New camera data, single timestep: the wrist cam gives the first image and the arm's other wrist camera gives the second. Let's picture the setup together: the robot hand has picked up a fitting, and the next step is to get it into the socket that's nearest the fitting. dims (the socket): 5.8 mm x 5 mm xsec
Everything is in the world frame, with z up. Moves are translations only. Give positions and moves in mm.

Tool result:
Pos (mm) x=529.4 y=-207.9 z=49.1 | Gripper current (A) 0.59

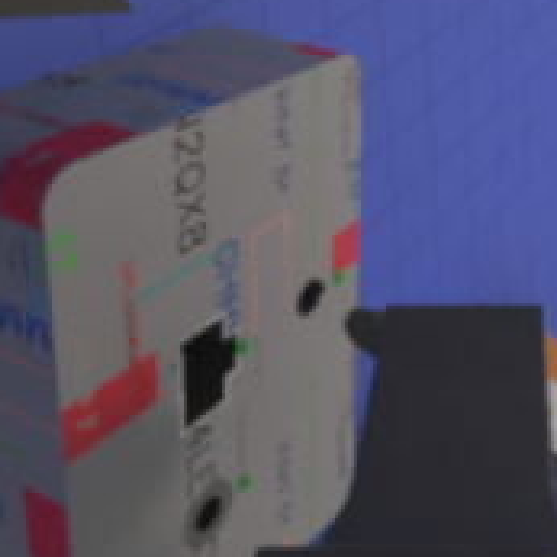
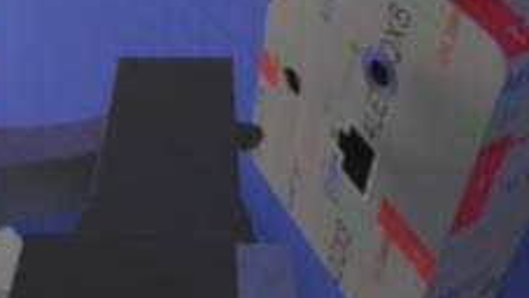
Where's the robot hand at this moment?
x=529.4 y=-207.9 z=49.1

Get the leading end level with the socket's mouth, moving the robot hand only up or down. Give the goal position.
x=529.4 y=-207.9 z=38.6
